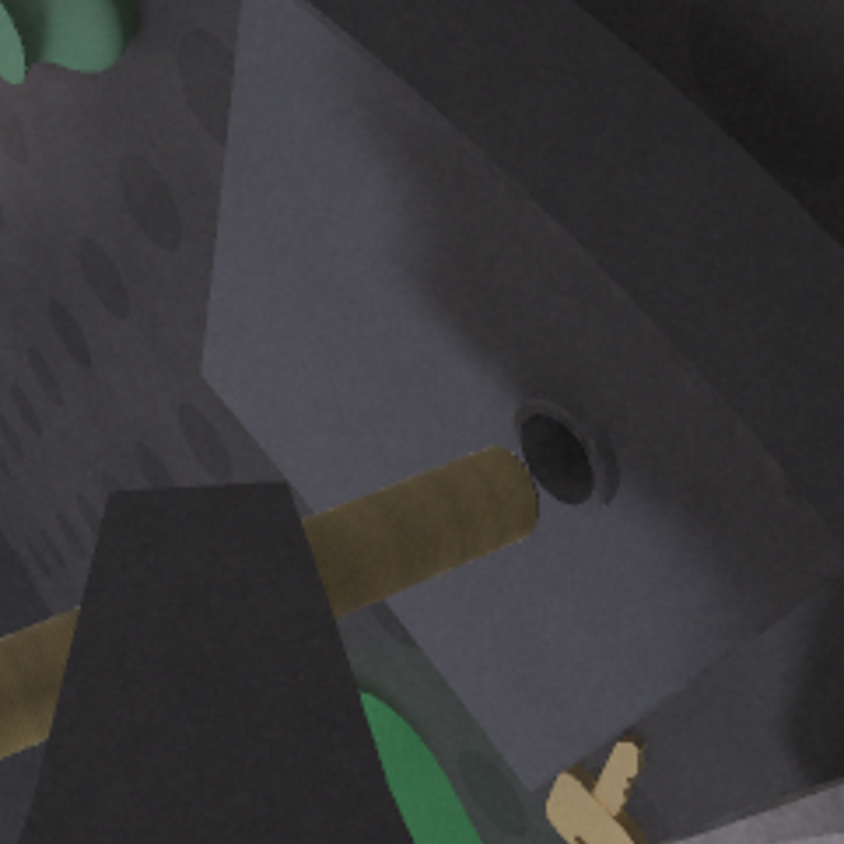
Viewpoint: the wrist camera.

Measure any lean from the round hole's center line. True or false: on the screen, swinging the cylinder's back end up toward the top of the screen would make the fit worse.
True

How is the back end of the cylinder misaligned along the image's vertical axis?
Tilted up

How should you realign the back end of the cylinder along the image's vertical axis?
Tilt it down
